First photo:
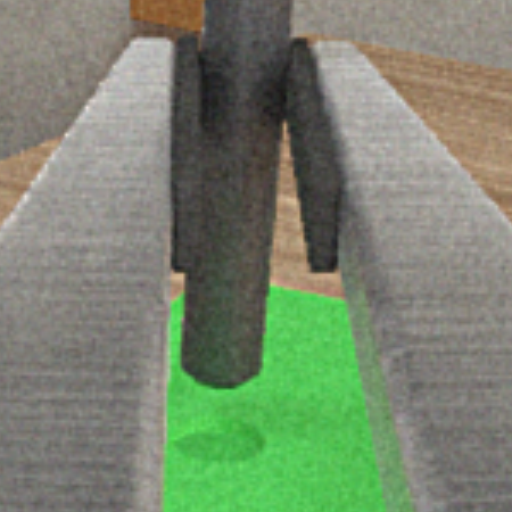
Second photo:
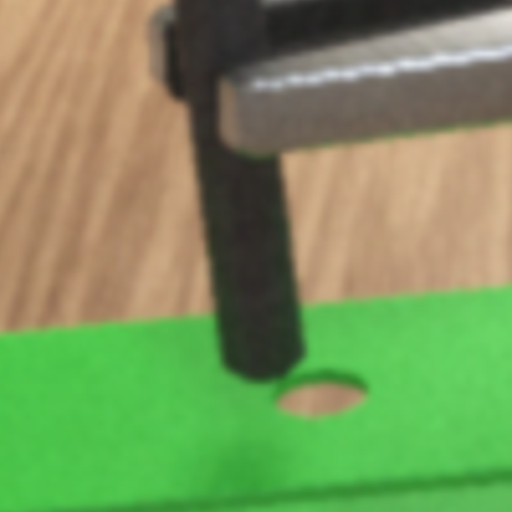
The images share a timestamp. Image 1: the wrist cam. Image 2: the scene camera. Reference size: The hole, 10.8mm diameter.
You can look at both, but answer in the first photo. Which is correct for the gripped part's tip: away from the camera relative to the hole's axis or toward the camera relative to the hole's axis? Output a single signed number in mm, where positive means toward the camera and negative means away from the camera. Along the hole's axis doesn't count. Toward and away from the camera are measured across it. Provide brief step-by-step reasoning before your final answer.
The first photo: tip at (219, 377), hole at (218, 439)
The second photo: tip at (265, 369), hole at (320, 392)
Let g be the gap along the axis, d the offset away from the first photo's camera, and s the offset to the right in the first photo
s ≈ -0.4 mm
In the first photo it looks 7.2 mm out along the axis: 0.87 g + 0.49 d = 7.2
In the second photo it looks -5.7 mm across the axis (right is positive): -0.93 d - 0.36 s = -5.7
Solving: g = 4.7 mm, d = 6.3 mm
Answer: -6.3
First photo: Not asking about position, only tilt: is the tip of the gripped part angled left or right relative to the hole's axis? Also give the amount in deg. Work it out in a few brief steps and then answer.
Tip at (219, 377)
30 mm back along its center line: (239, 129)
If it were straight, that would be at (235, 131)
The difference has a component of 3.2 px right
At about 9.18 px/mm, that's 3.2 / 9.18 = 0.3 mm
Its top leans asin(0.3 / 30) = 1° that way, so its tip points left
Answer: left, 1 degree
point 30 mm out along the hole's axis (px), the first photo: (235, 192)
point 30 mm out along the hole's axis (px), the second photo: (295, 143)
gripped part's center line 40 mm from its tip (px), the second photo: (221, 31)
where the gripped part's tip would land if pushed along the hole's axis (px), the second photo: (269, 408)
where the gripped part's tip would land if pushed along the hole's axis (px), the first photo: (217, 413)
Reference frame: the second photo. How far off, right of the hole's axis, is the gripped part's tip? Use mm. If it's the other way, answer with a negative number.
-5.8
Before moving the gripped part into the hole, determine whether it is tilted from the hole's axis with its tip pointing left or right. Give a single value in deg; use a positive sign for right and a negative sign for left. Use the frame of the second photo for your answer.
1
